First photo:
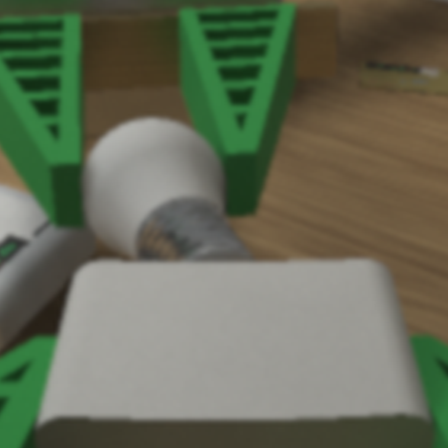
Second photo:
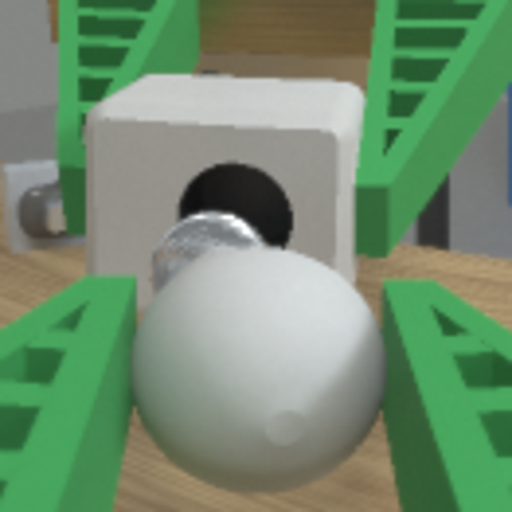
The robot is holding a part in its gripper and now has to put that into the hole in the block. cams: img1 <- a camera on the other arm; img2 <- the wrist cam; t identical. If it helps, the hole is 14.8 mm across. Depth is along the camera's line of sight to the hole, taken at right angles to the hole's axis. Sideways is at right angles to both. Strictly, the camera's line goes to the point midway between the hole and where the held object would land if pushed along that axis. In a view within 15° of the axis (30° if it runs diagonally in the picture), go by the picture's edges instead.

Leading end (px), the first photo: (214, 292)
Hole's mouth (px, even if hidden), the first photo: (208, 349)
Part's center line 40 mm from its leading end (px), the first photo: (135, 159)
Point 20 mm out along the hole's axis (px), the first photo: (211, 254)
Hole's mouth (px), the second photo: (234, 218)
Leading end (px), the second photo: (209, 266)
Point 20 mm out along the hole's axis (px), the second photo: (202, 269)
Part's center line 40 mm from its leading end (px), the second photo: (285, 427)
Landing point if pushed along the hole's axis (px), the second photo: (231, 232)
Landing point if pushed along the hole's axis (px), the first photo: (213, 361)
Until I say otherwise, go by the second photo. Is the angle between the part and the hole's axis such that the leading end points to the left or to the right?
Left
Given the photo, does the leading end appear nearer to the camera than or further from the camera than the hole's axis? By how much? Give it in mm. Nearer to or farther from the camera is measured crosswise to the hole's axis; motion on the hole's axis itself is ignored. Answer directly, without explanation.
Further, 2 mm
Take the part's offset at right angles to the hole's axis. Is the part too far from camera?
Yes
